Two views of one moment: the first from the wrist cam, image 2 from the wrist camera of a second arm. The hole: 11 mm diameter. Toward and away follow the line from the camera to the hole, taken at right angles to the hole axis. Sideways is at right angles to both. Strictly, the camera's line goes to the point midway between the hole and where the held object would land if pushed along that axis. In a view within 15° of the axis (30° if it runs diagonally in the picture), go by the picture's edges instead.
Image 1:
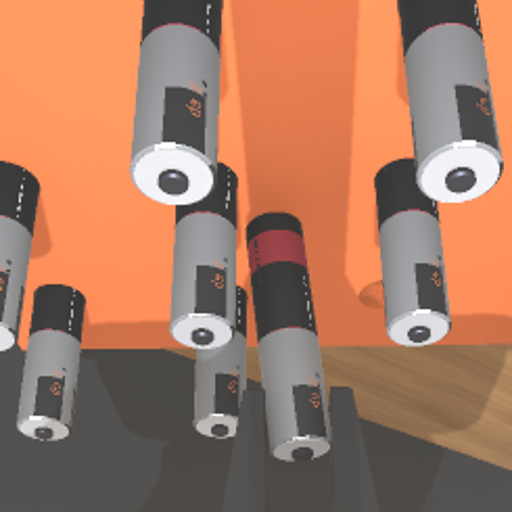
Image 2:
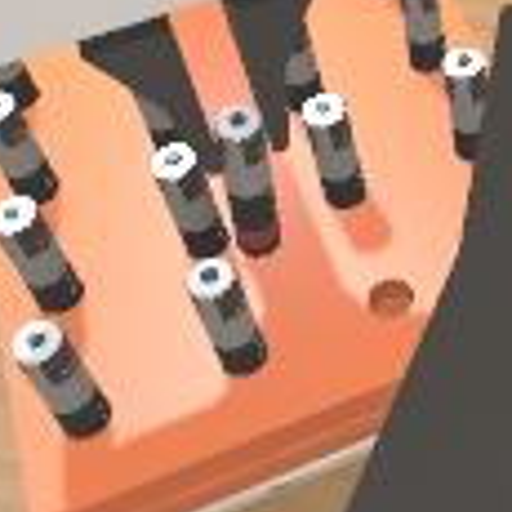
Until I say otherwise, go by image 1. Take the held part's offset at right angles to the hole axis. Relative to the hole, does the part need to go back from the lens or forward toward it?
Back from the lens, 28.6 mm.
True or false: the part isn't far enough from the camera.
True
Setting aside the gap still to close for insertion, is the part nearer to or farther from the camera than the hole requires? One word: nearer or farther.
nearer
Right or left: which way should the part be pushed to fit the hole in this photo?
It should be pushed to the right.
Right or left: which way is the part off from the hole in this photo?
It's off to the left.
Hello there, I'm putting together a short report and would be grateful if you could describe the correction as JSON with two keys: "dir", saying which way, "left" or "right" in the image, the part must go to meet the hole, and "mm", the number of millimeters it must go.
{"dir": "right", "mm": 21.3}
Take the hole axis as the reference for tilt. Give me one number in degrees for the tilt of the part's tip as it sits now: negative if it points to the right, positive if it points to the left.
+5°
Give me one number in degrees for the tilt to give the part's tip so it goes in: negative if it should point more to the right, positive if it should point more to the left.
-5°
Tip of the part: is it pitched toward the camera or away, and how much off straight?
Toward, 4°
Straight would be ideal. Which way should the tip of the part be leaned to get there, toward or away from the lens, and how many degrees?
Away from the lens, 4°
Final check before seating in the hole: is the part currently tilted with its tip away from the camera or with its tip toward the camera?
It is tilted with its tip 4° toward the camera.
